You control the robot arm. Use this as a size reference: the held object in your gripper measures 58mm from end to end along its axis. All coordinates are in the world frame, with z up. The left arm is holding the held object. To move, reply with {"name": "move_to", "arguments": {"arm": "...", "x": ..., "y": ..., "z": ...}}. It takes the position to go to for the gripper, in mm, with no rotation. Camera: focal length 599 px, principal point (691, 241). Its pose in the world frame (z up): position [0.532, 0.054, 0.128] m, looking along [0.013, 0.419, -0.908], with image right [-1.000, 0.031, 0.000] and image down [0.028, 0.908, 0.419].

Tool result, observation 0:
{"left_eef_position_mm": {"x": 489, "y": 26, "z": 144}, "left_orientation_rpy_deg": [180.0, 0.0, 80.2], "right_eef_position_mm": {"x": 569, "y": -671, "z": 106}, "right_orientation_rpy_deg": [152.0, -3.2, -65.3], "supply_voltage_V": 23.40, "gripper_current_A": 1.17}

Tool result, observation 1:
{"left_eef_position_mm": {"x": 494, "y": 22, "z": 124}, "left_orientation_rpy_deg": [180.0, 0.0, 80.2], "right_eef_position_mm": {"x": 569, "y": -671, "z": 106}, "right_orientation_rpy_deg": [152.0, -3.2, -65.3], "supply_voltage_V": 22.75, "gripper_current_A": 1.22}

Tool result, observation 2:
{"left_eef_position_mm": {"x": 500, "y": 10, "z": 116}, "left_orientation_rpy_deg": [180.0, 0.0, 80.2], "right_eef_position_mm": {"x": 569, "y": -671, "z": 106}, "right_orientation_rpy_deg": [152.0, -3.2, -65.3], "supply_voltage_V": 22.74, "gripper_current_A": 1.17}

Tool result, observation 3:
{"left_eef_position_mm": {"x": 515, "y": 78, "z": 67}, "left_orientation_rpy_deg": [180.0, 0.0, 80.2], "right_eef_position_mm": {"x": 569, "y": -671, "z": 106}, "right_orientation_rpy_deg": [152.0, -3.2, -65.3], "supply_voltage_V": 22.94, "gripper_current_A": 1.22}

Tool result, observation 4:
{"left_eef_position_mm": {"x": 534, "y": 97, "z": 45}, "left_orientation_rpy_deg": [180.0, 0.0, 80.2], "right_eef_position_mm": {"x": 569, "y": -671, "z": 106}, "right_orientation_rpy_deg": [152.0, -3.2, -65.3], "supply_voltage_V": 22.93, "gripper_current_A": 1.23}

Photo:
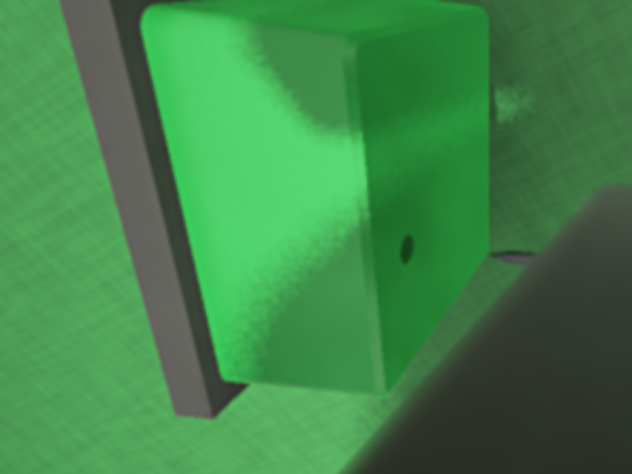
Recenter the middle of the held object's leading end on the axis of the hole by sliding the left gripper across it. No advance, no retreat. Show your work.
Now at {"x": 534, "y": 97, "z": 45}
Move by {"x": 0, "y": -1, "z": 3}
x: 534 + 0 = 534
y: 97 - 1 = 96
z: 45 + 3 = 48
Final answer: {"name": "move_to", "arguments": {"arm": "left", "x": 534, "y": 96, "z": 48}}

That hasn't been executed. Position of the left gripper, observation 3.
{"x": 515, "y": 78, "z": 67}
